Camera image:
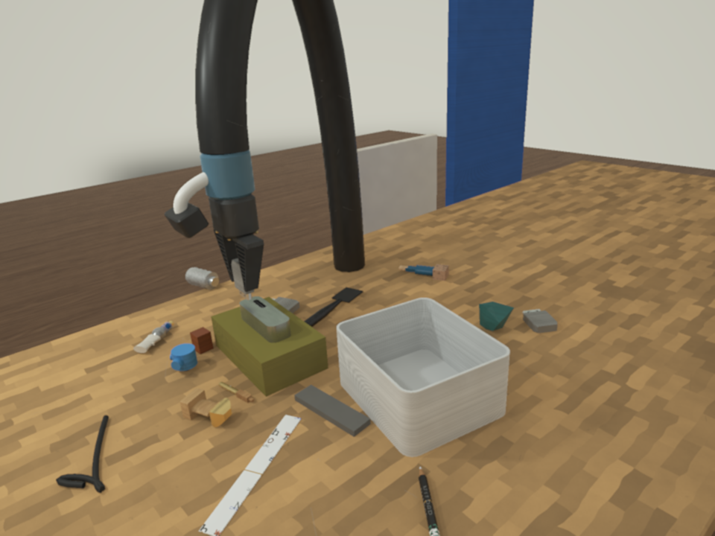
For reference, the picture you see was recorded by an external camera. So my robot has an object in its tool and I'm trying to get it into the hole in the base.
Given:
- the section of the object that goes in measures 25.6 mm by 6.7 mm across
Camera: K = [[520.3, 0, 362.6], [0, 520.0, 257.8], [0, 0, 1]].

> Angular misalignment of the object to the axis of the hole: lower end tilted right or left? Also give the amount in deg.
Right, 1°
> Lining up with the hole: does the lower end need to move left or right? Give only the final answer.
Right
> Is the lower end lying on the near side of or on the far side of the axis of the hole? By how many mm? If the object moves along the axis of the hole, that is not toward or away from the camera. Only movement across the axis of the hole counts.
Hard to tell from this view: somewhere between 0.0 mm and 12.0 mm to the far side. I'd look again from closer, or from another side.
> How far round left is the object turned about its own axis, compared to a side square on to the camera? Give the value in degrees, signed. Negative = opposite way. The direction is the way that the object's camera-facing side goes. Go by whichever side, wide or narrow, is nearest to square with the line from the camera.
-21
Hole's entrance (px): (259, 303)
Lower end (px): (245, 296)
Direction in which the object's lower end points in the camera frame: [0.07, 0.93, 0.35]
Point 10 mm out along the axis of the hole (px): (258, 296)
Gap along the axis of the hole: 8.9 mm
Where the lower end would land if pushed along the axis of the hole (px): (246, 303)
